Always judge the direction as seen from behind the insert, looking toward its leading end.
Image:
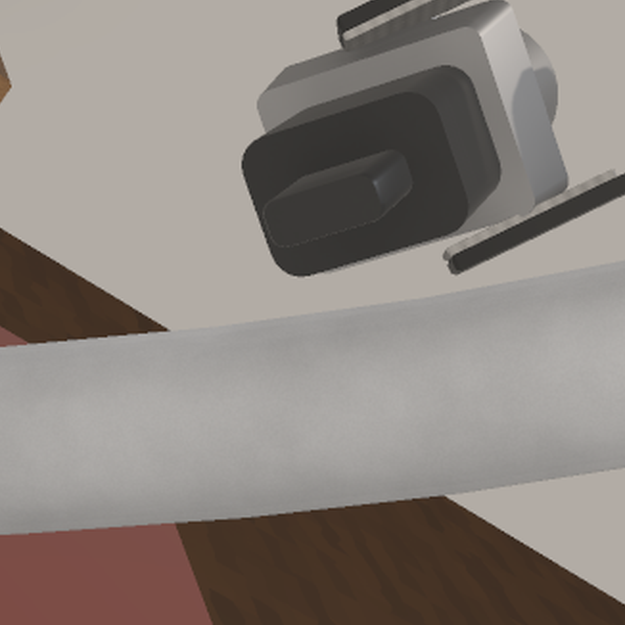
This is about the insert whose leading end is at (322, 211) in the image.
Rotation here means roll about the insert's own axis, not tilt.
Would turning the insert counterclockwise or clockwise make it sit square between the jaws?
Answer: Clockwise
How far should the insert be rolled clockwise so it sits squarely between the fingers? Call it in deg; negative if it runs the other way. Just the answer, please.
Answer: 10
